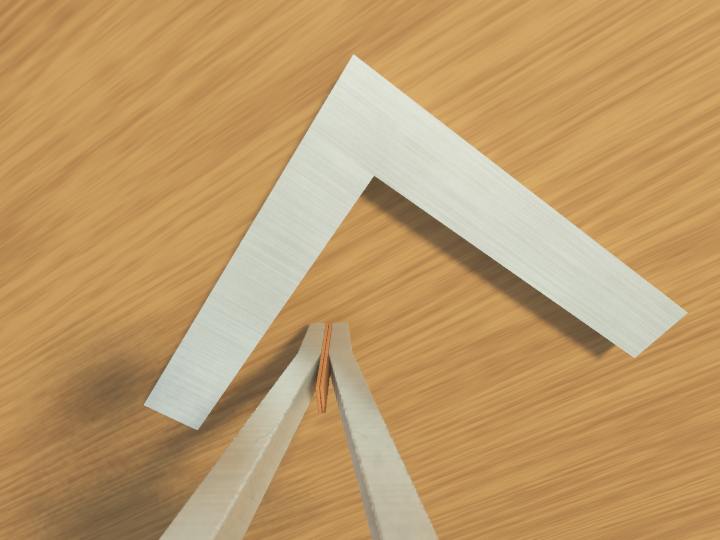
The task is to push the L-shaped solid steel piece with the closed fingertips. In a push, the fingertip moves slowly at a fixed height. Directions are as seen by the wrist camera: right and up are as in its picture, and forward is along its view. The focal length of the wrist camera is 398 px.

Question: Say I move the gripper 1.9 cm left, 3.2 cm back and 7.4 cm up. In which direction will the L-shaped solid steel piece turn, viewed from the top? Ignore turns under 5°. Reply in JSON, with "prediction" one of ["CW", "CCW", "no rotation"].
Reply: {"prediction": "CW"}

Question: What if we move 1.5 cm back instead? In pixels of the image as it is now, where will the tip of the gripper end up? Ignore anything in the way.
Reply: (326, 341)
